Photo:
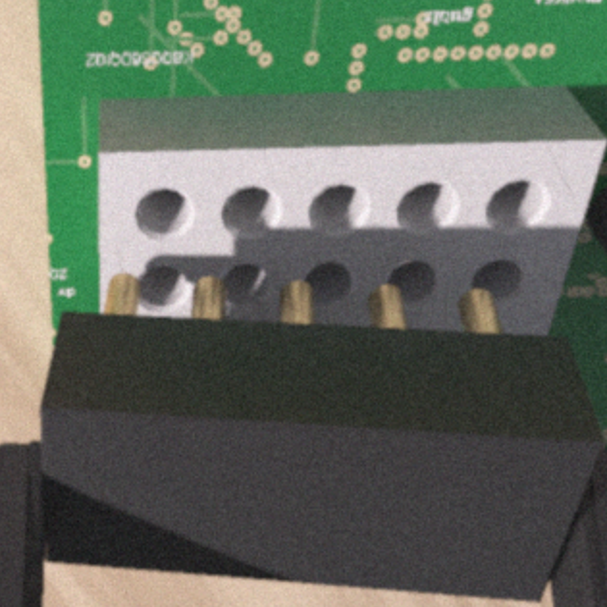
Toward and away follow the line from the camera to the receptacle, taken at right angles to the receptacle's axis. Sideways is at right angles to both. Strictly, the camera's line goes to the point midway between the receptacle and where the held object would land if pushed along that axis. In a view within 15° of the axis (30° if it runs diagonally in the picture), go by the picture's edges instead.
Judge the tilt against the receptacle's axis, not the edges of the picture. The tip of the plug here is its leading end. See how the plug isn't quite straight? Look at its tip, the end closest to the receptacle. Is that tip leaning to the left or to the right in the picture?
Right

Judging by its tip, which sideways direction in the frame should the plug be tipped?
Left

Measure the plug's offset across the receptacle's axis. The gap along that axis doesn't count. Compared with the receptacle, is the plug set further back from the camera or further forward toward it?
Further back

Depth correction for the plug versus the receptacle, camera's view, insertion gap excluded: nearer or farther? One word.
nearer

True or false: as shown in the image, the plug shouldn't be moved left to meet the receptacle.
True
